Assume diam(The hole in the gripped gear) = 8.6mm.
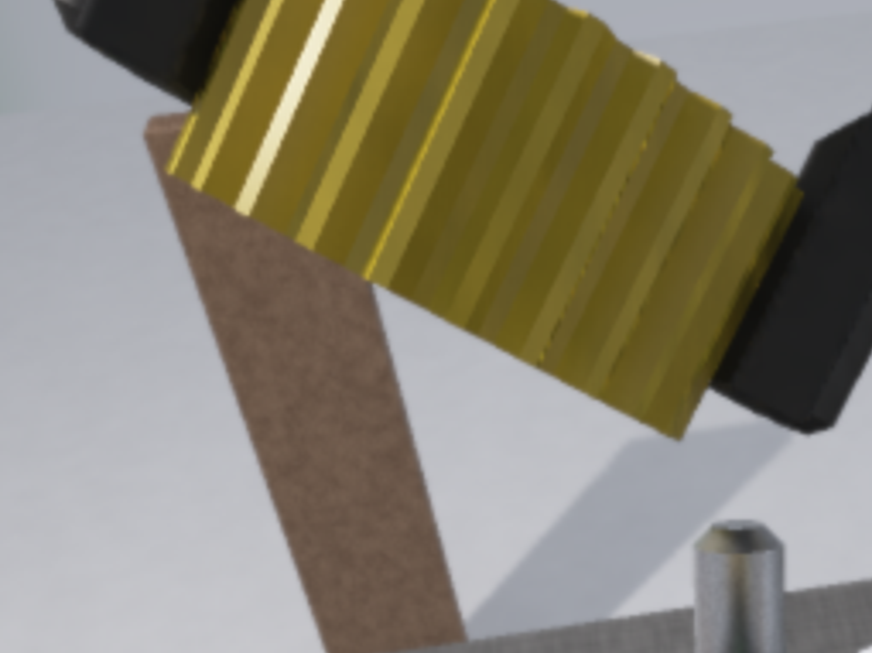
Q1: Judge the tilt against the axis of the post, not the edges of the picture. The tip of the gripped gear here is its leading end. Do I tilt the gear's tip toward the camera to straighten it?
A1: No.
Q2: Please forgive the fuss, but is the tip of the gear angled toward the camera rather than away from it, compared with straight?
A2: Yes
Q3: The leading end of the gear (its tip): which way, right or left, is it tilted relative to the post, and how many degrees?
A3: Left, 29°
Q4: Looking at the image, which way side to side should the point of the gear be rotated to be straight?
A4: Right
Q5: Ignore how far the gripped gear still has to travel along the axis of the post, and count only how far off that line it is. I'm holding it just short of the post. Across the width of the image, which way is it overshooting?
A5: To the left.
